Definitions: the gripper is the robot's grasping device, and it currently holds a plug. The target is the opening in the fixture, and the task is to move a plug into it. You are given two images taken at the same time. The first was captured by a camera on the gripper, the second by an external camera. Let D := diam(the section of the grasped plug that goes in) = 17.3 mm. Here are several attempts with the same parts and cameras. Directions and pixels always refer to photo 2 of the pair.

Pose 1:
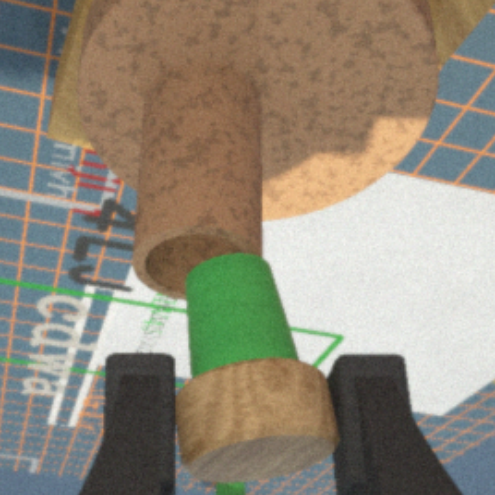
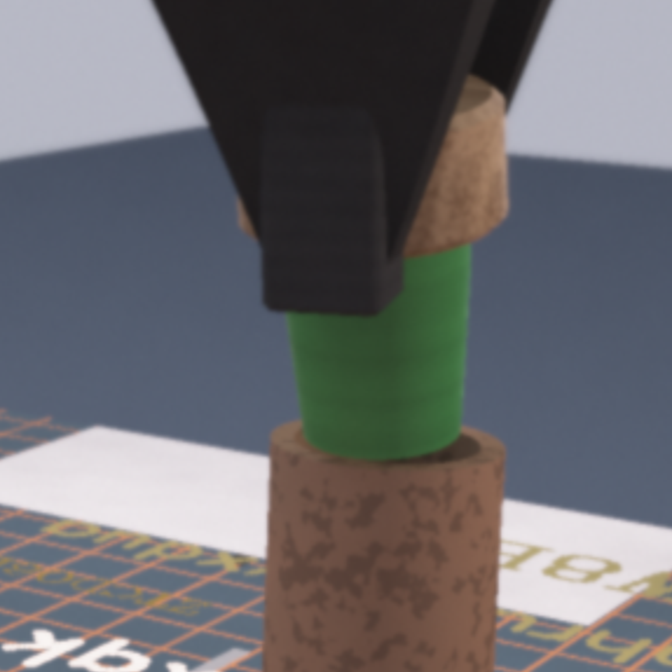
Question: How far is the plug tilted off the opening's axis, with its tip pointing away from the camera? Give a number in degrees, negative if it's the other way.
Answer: 9
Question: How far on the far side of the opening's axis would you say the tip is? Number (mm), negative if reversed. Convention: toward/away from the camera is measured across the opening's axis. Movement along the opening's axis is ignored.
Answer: -5
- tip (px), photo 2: (381, 429)
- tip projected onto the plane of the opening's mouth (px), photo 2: (380, 454)
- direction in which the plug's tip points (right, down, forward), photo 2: [0.10, 0.95, 0.29]

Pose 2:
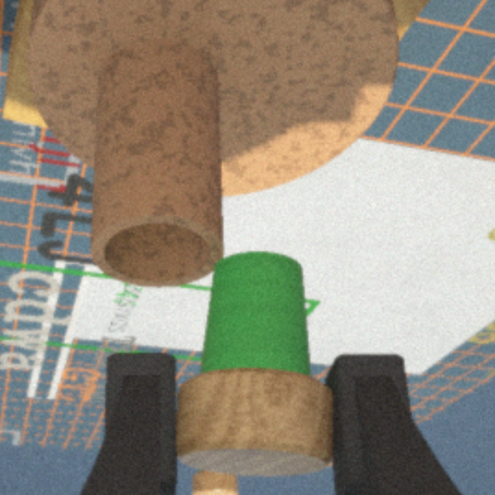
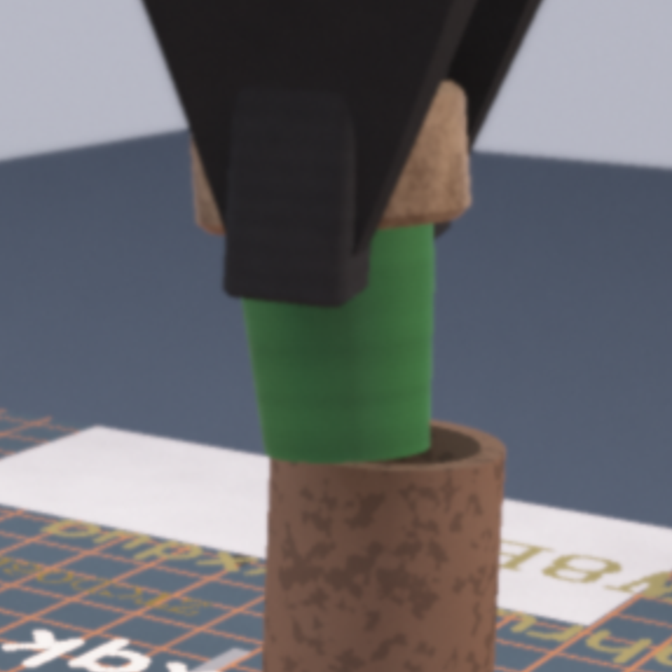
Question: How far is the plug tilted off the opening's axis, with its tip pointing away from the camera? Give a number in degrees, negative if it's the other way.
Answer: -5
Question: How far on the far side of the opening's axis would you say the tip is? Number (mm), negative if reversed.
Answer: -16
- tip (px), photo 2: (346, 449)
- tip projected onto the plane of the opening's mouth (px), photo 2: (345, 482)
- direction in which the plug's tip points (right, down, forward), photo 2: [0.07, 1.00, 0.06]

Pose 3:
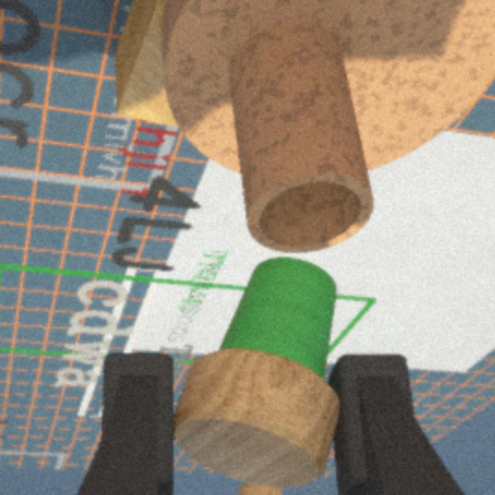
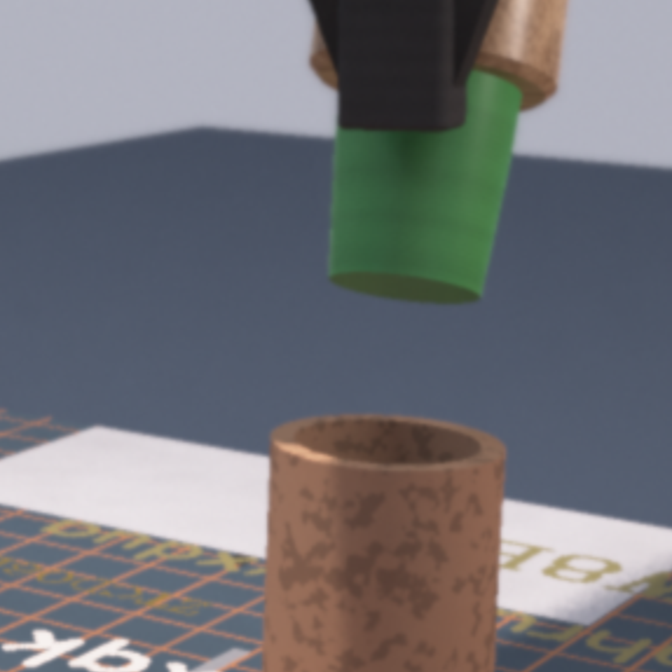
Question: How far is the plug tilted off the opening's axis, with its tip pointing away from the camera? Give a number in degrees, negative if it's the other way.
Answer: -20
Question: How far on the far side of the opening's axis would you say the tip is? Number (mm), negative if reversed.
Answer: 5
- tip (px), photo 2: (404, 288)
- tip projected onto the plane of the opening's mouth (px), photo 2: (397, 431)
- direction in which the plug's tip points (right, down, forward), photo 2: [-0.16, 0.97, -0.16]

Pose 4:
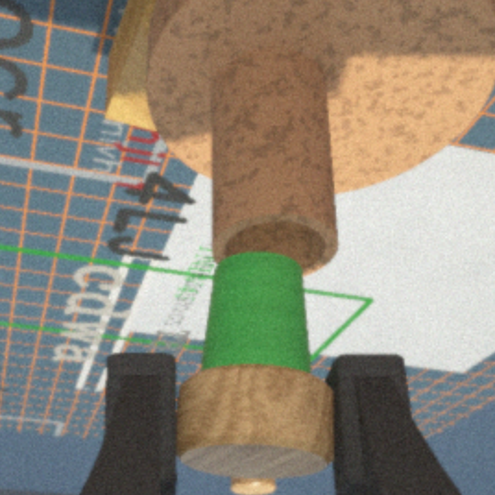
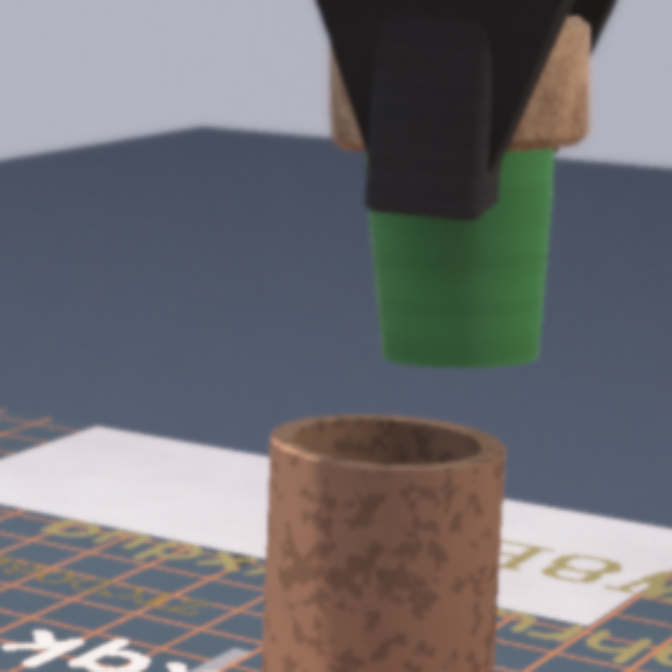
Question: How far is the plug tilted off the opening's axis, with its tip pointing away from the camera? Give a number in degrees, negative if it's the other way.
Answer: -3
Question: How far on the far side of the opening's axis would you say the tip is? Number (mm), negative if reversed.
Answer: 3
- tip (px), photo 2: (460, 356)
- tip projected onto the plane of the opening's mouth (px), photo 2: (456, 439)
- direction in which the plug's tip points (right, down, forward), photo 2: [0.03, 0.99, 0.10]
